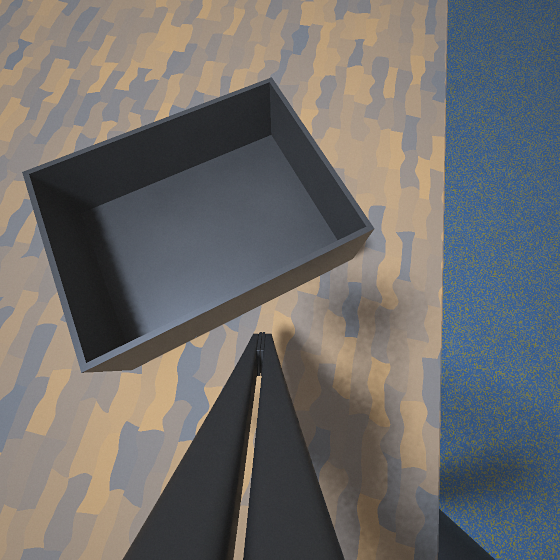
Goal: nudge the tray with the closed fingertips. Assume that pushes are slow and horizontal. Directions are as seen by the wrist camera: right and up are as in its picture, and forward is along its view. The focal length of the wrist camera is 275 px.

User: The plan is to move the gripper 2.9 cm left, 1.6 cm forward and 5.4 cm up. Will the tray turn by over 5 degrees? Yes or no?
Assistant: No
